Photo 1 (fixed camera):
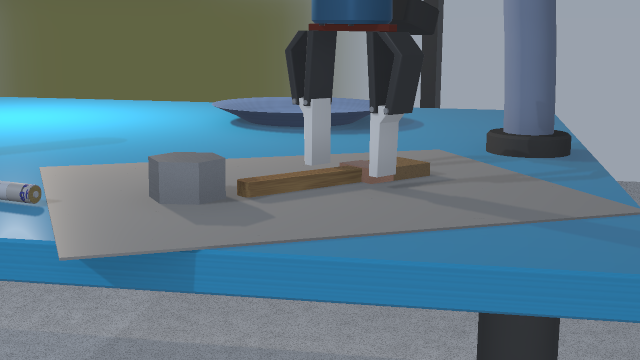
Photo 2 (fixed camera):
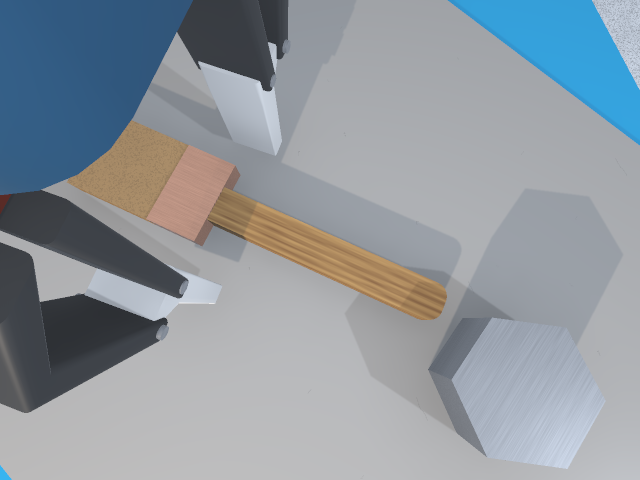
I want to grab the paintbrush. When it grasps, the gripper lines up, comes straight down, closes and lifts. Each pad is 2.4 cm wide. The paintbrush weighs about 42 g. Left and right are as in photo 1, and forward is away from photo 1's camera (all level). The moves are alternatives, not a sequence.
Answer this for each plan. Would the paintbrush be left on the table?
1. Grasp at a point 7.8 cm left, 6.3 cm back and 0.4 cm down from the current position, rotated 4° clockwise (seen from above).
No.
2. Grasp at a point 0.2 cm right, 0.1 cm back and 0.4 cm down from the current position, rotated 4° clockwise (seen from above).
No.
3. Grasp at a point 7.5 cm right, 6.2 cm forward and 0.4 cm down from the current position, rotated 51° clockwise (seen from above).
Yes.
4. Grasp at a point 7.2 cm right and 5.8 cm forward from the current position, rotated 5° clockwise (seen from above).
Yes.
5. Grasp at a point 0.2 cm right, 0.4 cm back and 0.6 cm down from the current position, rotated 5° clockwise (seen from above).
No.
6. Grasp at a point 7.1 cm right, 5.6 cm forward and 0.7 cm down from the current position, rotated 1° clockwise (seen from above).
Yes.
